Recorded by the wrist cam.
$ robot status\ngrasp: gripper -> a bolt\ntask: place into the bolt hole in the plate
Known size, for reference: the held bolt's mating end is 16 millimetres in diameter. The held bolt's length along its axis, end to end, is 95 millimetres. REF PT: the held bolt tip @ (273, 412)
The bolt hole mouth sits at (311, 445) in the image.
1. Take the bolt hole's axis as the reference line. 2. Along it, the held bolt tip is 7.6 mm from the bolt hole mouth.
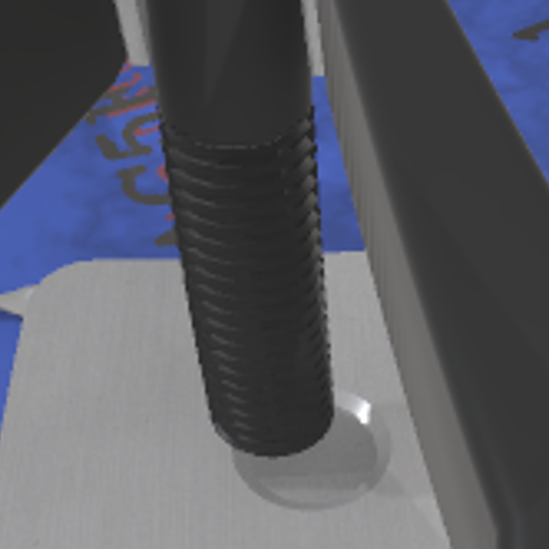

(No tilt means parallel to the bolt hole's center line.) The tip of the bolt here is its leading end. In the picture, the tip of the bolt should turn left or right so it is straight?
right
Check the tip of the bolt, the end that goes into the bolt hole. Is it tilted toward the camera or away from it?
Toward the camera
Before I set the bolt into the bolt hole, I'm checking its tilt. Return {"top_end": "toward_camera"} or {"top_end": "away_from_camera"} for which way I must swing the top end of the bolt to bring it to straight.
{"top_end": "toward_camera"}
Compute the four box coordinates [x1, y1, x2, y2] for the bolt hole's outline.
[247, 397, 376, 497]
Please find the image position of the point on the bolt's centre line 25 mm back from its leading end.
(254, 277)
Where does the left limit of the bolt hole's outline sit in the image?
(247, 454)
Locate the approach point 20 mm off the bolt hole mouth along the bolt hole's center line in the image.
(294, 356)
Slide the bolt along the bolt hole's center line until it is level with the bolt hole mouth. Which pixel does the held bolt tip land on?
(280, 444)
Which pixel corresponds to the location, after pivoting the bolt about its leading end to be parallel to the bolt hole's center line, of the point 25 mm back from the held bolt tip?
(246, 286)
